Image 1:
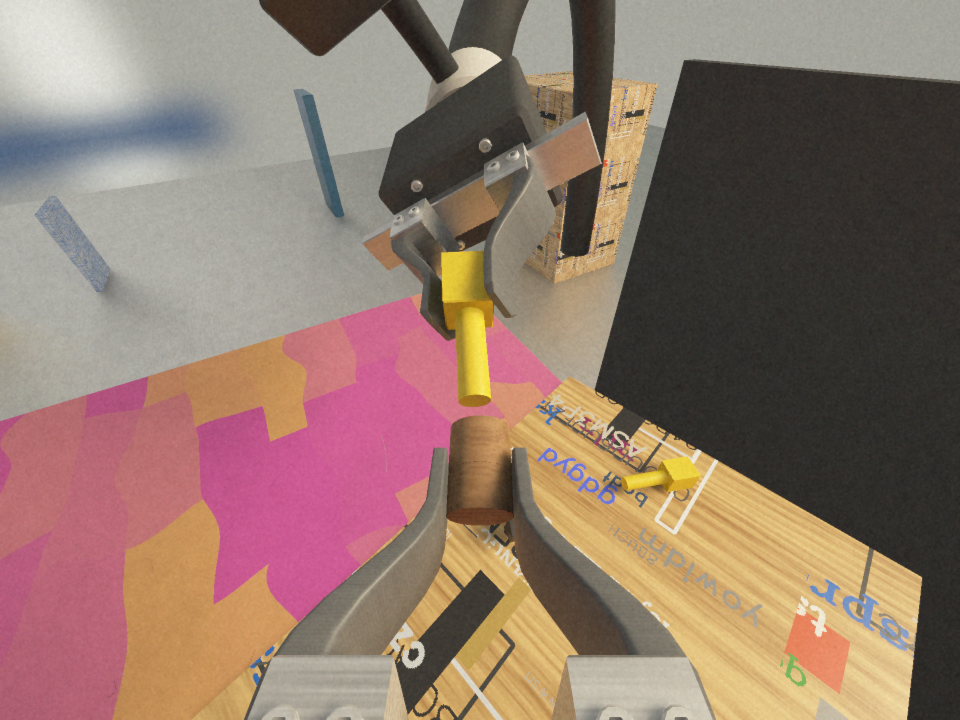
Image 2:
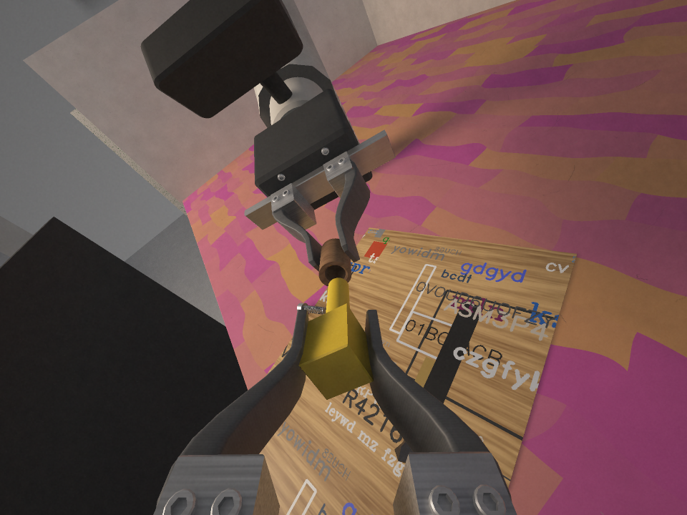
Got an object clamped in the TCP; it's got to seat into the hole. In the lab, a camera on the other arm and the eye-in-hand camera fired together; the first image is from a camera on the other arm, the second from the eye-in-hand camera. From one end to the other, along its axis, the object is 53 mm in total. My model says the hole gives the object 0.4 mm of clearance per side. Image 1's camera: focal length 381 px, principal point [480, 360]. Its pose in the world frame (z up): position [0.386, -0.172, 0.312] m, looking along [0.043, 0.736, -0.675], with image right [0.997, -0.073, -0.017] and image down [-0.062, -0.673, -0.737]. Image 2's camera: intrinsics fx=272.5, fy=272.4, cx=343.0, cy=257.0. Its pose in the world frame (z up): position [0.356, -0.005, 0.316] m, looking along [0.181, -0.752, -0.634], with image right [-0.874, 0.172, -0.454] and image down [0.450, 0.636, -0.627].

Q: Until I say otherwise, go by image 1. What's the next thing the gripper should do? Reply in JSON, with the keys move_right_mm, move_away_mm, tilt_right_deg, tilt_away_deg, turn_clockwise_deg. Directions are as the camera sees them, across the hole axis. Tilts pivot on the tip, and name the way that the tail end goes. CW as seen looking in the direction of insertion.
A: {"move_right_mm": 1.6, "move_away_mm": -0.8, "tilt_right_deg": 4, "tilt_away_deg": 8, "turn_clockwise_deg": 0}
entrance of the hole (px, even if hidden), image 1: [480, 429]
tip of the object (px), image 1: [474, 401]
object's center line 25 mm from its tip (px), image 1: [470, 331]
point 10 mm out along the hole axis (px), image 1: [480, 399]
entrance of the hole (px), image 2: [335, 275]
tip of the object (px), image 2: [338, 286]
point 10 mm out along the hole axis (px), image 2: [334, 287]
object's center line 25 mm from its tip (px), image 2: [337, 318]
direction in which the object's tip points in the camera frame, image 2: [-0.01, -0.40, 0.92]
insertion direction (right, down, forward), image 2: [-0.02, -0.54, 0.84]
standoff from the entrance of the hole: 9.8 mm
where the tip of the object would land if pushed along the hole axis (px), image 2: [338, 274]
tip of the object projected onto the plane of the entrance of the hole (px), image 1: [474, 430]
